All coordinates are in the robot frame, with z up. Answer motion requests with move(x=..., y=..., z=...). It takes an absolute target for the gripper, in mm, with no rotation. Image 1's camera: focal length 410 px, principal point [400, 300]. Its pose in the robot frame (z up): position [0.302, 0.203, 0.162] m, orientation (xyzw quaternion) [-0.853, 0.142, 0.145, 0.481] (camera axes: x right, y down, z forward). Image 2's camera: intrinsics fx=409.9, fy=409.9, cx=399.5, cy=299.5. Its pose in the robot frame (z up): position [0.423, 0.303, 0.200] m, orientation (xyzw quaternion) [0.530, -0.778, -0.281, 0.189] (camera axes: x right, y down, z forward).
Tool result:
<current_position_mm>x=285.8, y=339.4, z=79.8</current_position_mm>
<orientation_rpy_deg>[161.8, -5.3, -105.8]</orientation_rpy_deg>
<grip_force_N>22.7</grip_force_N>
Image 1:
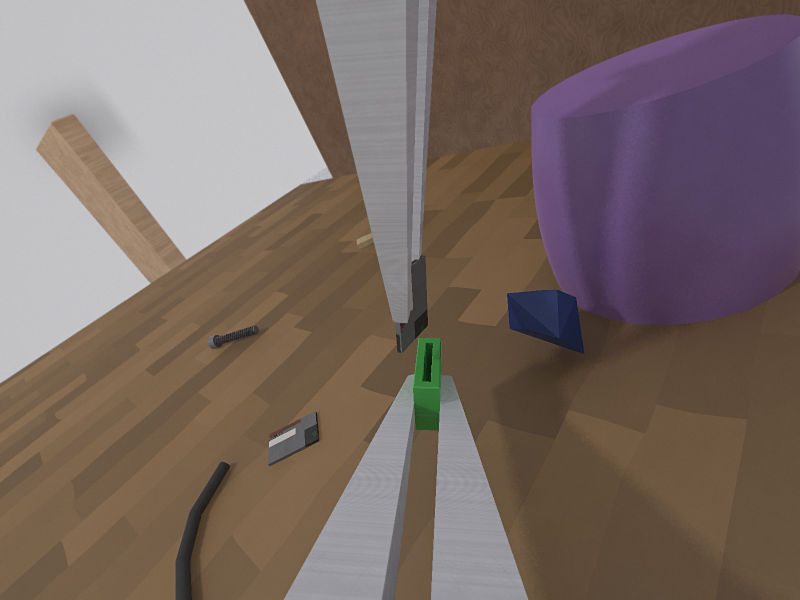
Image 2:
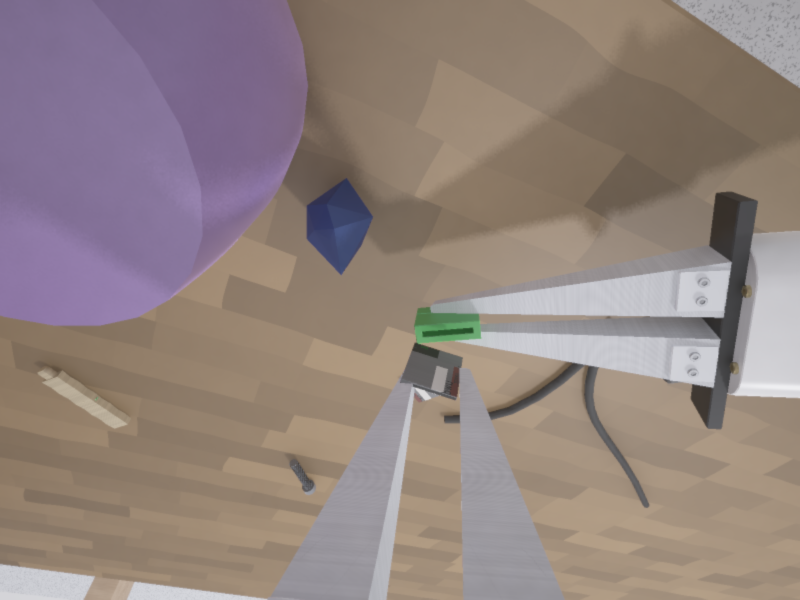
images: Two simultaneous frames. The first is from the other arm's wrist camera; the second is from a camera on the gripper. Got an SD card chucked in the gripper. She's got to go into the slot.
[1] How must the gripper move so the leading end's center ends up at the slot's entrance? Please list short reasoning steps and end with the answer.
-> Now at x=285.8, y=339.4, z=79.8
Move by x=2.2, y=-6.1, z=-8.5
x: 285.8 + 2.2 = 288.0
y: 339.4 - 6.1 = 333.3
z: 79.8 - 8.5 = 71.3
=> move(x=288.0, y=333.3, z=71.3)

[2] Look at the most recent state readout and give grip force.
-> 22.7 N

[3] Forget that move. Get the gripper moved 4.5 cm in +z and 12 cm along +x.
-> move(x=405.8, y=339.4, z=124.8)
